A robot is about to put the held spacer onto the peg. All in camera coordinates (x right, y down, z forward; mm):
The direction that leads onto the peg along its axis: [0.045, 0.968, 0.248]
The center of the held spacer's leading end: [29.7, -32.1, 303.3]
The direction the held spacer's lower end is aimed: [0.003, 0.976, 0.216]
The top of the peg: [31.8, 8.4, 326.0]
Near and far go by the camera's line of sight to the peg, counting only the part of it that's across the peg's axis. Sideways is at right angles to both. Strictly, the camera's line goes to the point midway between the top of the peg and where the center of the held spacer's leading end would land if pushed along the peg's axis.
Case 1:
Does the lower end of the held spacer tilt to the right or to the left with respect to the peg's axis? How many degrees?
2° left

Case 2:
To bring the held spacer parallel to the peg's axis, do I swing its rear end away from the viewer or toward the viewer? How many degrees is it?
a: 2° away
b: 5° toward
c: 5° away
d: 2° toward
d

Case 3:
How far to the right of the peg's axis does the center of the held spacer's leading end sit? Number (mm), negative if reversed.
1.0

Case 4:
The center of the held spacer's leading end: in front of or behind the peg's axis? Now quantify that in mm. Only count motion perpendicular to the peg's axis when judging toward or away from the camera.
11.9 mm in front
